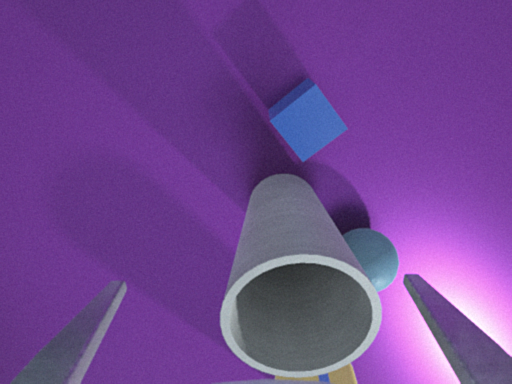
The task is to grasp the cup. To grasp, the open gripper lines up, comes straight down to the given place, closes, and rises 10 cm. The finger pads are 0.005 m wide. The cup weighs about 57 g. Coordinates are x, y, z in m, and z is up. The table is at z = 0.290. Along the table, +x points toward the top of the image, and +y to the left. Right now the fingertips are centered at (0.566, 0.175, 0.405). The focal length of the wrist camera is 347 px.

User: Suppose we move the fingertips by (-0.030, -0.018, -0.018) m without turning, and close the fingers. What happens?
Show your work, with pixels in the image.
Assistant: Open fingertips: (195, 316) and (417, 311)
Their height above the table: 0.098 m
Way in: clear.
The fingers overlap it by 0.006 m from their tips.
Width at the pads: 0.062 m
Once gripped, the pads press on it about 5° from head-on.
Weight: about 57 g
Center of mass: (289, 247), 0.006 m horizontally from the middle of where it's gripped
The pads can hold that.
Answer: It's held firmly, and lifts cleanly.

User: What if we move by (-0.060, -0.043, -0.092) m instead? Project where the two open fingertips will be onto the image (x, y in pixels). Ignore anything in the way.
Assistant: (256, 266) and (398, 262)

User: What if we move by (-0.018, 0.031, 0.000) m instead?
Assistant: (45, 326) and (304, 320)
